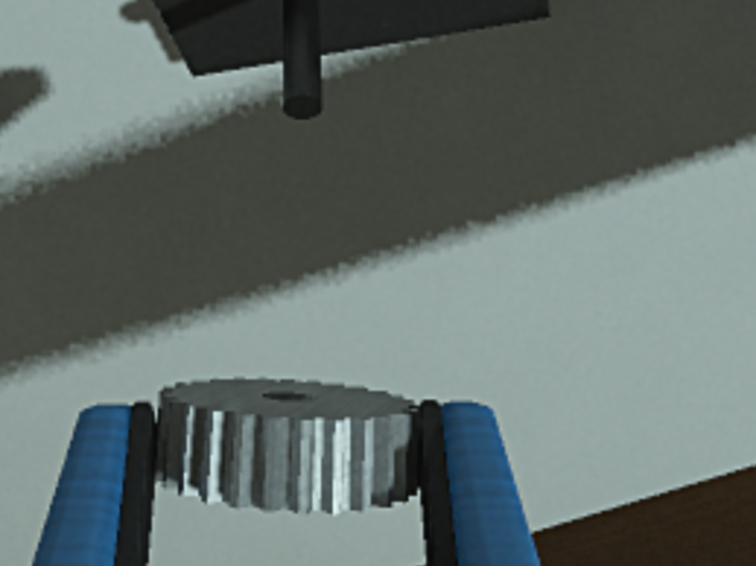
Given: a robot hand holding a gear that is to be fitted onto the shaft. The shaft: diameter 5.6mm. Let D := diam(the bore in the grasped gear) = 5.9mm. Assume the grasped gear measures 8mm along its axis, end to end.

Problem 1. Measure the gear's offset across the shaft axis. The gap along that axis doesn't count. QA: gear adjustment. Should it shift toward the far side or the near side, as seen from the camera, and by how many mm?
Far side, 3 mm
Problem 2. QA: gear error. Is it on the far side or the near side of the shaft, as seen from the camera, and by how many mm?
Near side, 3 mm
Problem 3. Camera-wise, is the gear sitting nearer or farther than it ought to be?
nearer
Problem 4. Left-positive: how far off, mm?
2 mm
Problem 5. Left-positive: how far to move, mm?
-2 mm
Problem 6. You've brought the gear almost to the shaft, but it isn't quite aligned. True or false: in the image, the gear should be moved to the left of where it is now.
False
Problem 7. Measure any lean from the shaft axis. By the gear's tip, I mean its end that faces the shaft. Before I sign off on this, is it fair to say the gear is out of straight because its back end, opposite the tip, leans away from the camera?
Yes
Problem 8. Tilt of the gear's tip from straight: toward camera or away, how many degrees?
Toward, 29°
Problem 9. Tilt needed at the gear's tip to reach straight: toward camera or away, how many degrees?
Away, 29°
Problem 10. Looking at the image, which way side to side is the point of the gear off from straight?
Right
